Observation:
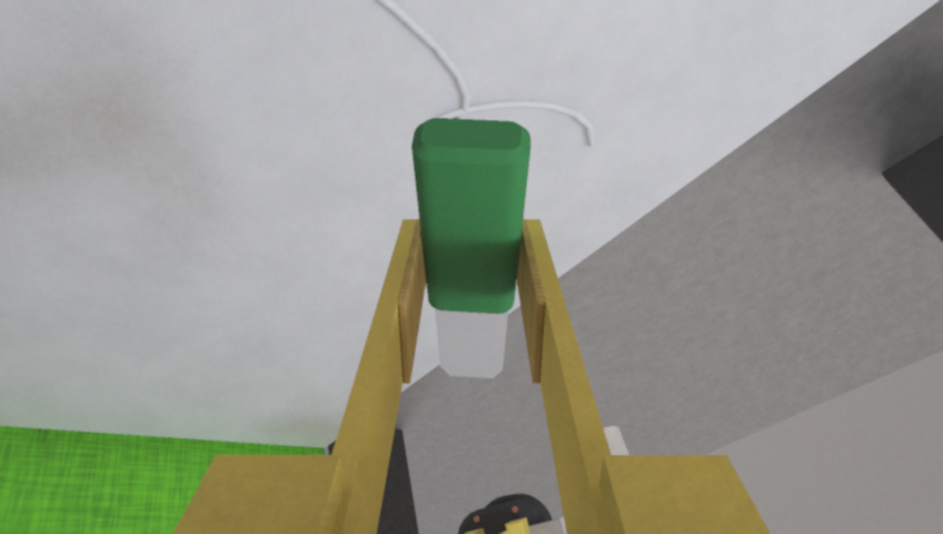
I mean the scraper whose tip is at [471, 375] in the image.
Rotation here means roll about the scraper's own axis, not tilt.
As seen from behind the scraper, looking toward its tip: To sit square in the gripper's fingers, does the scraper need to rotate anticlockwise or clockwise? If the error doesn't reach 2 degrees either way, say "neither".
anticlockwise
